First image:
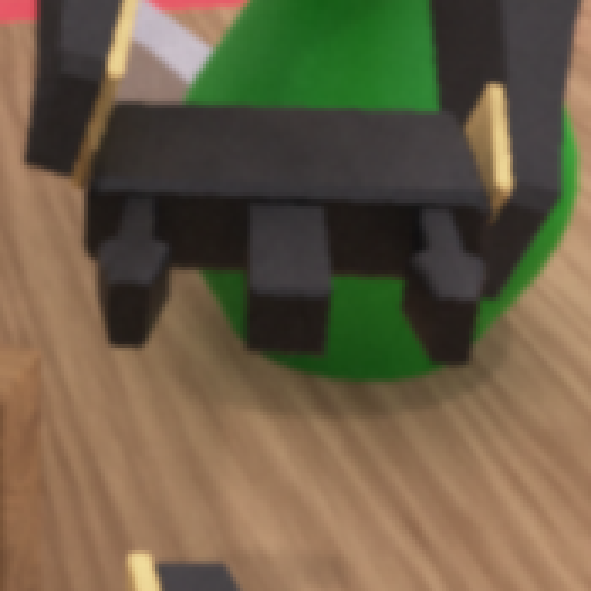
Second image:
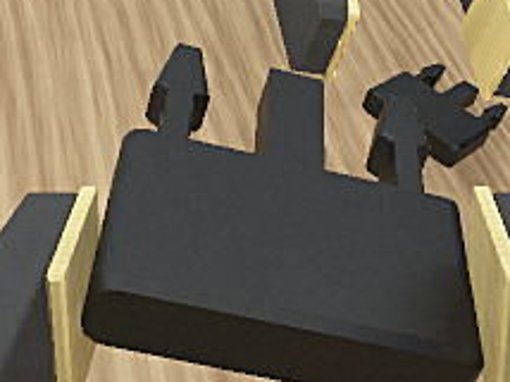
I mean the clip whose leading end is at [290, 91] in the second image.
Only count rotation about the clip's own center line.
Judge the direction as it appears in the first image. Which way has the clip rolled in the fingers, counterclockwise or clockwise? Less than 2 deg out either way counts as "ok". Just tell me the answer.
Counterclockwise

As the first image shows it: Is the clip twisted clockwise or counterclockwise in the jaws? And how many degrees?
Counterclockwise, 15.5 deg
